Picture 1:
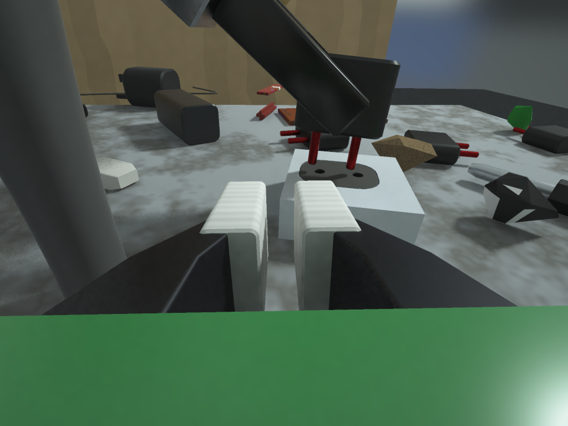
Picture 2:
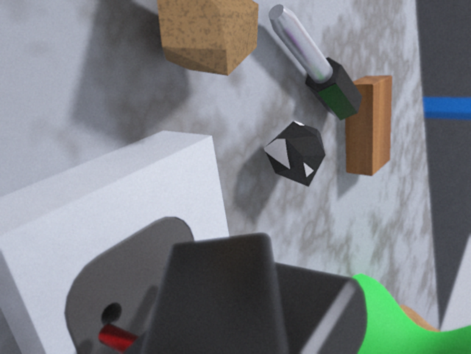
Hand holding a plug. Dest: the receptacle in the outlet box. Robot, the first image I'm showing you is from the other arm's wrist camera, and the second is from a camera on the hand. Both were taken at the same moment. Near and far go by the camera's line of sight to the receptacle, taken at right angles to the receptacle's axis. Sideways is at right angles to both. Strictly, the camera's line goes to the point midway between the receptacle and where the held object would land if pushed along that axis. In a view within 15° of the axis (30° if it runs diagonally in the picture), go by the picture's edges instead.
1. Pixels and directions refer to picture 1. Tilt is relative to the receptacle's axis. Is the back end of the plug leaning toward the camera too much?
No
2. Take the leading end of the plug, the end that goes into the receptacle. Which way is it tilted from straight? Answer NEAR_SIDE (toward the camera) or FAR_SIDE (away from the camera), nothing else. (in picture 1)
NEAR_SIDE
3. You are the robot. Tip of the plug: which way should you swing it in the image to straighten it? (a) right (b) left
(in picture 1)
a
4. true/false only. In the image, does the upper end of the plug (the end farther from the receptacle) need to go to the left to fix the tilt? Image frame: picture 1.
true
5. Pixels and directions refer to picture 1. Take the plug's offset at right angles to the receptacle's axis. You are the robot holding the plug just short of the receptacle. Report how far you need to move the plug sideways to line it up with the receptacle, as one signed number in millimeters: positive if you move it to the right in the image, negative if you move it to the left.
+4.2 mm
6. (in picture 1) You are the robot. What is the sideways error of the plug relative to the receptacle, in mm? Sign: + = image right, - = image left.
-4.2 mm
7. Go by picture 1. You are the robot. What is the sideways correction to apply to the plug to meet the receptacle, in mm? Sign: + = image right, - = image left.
+4.2 mm
